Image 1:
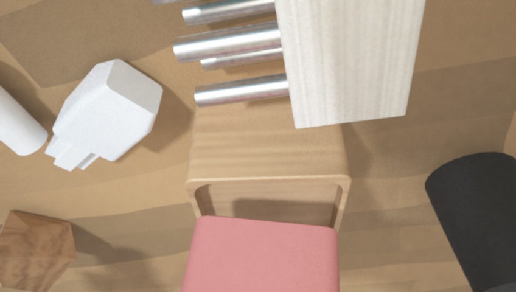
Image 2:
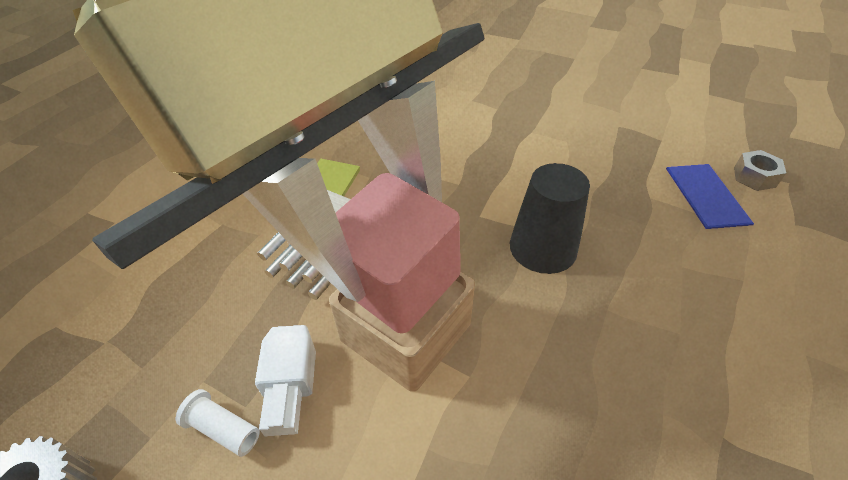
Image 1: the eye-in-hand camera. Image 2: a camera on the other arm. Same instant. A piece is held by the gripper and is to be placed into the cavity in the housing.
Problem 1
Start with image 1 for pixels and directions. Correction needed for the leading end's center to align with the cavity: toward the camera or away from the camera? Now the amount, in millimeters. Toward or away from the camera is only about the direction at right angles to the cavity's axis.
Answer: away, 0.1 mm
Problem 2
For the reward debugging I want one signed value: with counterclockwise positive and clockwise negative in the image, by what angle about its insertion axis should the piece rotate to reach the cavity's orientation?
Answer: 2.9°
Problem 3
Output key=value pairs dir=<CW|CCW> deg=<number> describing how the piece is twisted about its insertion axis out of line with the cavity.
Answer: dir=CW deg=2.9
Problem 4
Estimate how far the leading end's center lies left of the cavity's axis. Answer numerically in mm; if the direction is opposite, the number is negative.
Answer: 1.1
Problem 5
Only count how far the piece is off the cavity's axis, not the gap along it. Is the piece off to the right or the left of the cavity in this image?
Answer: The left
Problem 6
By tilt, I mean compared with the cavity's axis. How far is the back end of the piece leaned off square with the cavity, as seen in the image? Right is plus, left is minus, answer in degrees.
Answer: -6.0°
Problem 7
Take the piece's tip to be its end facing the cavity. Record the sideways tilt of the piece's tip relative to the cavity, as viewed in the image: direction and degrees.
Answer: Right, 6.0°
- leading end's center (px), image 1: (265, 249)
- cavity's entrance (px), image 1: (269, 218)
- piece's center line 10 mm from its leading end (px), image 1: (261, 288)
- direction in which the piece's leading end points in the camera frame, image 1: [0.10, -0.78, 0.62]
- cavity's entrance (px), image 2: (402, 290)
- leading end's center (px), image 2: (399, 277)
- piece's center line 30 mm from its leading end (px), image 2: (388, 225)
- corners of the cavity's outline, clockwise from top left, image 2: (331, 298), (395, 238), (472, 282), (411, 353)
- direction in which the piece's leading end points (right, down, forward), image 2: [0.07, 0.60, 0.80]
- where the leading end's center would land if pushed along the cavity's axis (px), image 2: (400, 292)
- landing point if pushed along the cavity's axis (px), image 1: (265, 218)
